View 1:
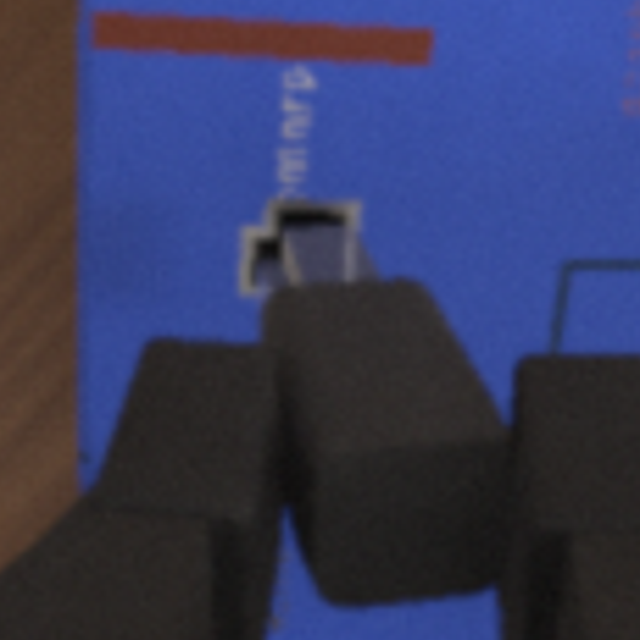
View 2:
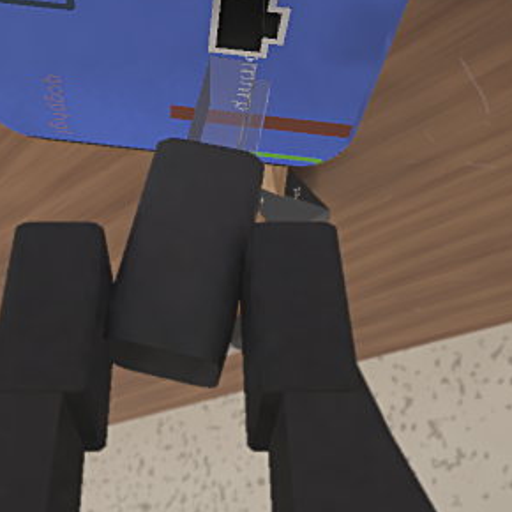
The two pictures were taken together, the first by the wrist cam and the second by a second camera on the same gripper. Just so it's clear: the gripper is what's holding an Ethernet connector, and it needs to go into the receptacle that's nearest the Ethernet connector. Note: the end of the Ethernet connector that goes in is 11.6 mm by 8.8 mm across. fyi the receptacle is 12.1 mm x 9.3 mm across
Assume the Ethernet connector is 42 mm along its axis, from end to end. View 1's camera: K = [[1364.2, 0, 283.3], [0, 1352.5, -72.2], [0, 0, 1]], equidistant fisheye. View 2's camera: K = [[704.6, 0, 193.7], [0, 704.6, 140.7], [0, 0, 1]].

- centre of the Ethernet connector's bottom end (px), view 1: x=318, y=283
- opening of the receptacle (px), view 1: x=309, y=264
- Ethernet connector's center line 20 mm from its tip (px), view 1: x=357, y=380
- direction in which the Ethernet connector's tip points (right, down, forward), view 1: [-0.13, -0.14, 0.98]
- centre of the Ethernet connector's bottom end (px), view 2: x=232, y=83
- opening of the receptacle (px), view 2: x=241, y=22
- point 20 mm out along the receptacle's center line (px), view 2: x=232, y=126
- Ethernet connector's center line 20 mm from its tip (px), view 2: x=202, y=201
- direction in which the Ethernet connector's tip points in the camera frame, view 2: [0.23, -0.82, 0.52]
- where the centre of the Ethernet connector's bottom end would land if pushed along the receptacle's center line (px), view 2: x=236, y=35
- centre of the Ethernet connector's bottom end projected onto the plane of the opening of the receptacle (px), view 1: x=315, y=238
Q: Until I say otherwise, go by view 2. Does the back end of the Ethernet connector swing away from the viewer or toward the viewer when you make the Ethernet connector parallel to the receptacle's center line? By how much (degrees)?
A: 4.1° toward
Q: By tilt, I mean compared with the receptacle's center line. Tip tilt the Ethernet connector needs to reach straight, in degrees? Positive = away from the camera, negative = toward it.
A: +4.1°
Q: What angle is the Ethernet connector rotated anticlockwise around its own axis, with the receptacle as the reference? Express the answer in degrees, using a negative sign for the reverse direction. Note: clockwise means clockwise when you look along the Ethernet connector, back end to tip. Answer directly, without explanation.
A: 3.1
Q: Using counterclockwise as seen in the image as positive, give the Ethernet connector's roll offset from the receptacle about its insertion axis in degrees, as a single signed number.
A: 3.1
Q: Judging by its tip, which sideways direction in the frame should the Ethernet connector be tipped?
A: Left
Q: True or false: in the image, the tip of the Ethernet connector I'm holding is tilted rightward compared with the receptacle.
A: True
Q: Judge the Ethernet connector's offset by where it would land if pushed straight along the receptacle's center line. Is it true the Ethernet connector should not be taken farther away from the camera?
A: Yes
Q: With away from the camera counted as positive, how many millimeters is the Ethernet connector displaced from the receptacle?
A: 2.9 mm
